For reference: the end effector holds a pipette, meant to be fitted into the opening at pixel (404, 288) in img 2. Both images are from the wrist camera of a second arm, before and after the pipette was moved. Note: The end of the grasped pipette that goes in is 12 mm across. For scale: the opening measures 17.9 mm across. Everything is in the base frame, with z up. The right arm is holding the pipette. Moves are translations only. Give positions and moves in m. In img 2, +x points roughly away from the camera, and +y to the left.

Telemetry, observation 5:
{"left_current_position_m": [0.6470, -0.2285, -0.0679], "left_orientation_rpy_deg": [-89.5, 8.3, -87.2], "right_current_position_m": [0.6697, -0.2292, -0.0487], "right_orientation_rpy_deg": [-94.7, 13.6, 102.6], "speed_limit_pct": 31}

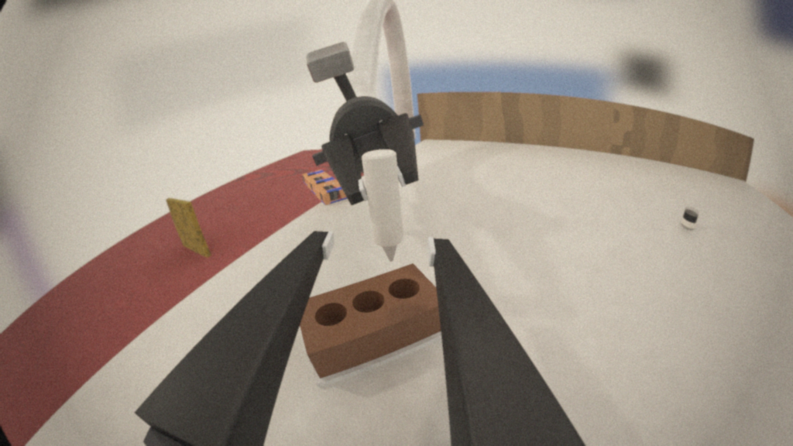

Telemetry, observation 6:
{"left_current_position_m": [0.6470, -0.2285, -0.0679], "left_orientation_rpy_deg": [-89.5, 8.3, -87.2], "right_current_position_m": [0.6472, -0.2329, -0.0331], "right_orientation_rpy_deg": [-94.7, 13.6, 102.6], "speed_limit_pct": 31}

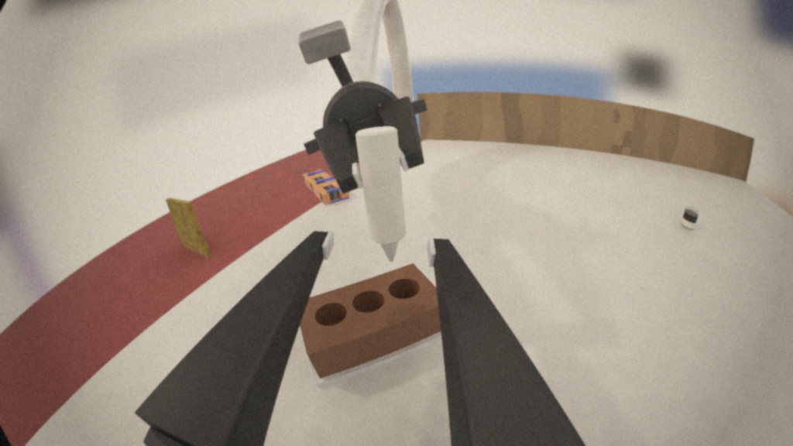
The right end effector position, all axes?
[0.6472, -0.2329, -0.0331]
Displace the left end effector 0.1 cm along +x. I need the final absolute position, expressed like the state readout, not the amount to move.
[0.6480, -0.2285, -0.0679]
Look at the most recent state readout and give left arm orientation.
[-89.5, 8.3, -87.2]
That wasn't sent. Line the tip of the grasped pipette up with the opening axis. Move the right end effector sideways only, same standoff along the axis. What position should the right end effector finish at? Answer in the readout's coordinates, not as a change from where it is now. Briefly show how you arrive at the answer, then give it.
Now at [0.6472, -0.2329, -0.0331]
Move by [0.0007, -0.0050, 0.0000]
x: 0.6472 + 0.0007 = 0.6479
y: -0.2329 - 0.0050 = -0.2379
z: -0.0331 + 0.0000 = -0.0331
So: [0.6479, -0.2379, -0.0331]
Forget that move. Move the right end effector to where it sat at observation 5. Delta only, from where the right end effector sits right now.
[0.0225, 0.0037, -0.0156]
